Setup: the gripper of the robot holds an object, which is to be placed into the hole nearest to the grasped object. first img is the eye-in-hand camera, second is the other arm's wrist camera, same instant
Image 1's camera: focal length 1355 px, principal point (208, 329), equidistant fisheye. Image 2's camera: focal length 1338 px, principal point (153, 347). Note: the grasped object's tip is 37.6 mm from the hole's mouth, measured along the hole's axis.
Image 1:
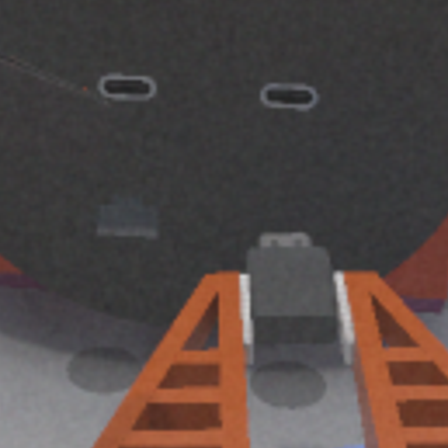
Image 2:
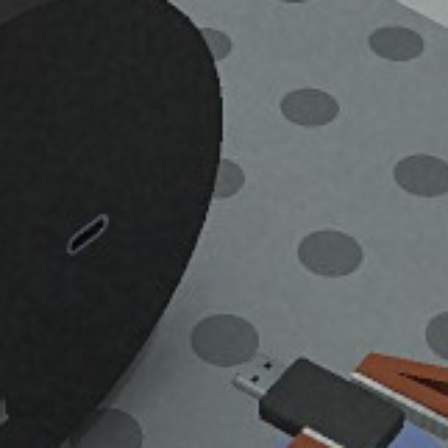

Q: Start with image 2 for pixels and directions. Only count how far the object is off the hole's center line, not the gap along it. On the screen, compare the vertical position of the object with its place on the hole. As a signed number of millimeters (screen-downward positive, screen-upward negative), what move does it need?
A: -3.9 mm
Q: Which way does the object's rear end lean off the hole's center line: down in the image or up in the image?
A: up
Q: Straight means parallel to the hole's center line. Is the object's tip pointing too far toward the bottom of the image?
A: Yes
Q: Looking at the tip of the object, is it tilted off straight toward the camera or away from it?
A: Away
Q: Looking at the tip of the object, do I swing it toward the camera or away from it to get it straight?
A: Toward
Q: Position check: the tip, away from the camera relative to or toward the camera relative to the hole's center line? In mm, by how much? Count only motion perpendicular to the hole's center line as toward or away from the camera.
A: 5.8 mm away
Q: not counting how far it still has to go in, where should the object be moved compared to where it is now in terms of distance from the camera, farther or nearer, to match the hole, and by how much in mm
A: nearer, 5.8 mm
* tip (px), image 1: (284, 239)
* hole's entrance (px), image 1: (289, 96)
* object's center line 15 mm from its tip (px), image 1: (290, 285)
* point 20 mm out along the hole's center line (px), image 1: (288, 149)
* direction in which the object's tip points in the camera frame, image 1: [-0.01, -0.53, 0.85]
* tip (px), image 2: (246, 368)
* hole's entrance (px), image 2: (87, 234)
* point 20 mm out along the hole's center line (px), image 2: (170, 290)
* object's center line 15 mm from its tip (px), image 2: (318, 407)
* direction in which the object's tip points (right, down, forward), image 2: [-0.78, -0.43, 0.47]
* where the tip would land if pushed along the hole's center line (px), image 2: (88, 260)
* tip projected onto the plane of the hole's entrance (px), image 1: (286, 129)
